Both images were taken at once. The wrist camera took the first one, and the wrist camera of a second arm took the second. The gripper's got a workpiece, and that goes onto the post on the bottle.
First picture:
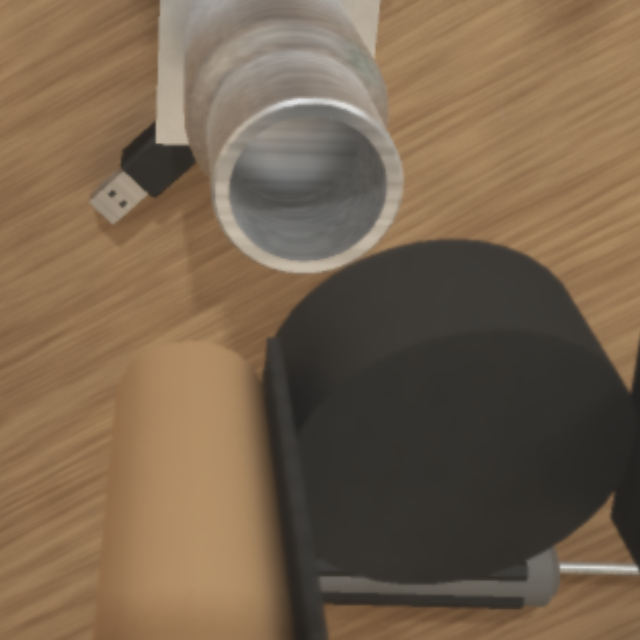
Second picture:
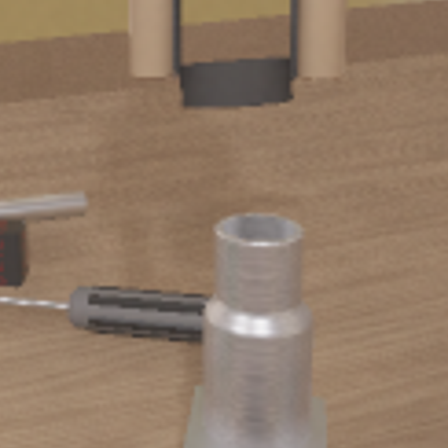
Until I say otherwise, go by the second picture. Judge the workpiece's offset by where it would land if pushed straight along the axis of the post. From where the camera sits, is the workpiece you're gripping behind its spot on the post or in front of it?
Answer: Behind
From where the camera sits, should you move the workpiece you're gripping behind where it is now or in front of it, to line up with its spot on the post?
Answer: In front
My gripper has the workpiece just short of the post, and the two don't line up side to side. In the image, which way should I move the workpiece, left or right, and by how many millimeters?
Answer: Right, 6.0 mm
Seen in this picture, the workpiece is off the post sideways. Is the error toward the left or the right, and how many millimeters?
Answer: Toward the left, 6.0 mm
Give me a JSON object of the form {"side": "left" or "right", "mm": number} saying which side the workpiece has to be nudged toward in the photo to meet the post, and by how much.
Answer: {"side": "right", "mm": 6.0}
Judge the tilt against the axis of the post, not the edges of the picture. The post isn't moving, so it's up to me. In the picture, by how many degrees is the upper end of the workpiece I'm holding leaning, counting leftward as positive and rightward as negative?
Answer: 4°
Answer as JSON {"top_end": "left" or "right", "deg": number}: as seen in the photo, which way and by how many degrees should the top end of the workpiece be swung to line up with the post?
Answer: {"top_end": "right", "deg": 4}
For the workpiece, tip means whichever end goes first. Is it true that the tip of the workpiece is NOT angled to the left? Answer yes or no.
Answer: yes
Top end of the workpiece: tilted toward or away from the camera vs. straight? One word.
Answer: away
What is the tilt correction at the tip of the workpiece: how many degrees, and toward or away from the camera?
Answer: 10° away from the camera
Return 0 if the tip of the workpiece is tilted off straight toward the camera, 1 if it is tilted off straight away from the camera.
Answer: 0
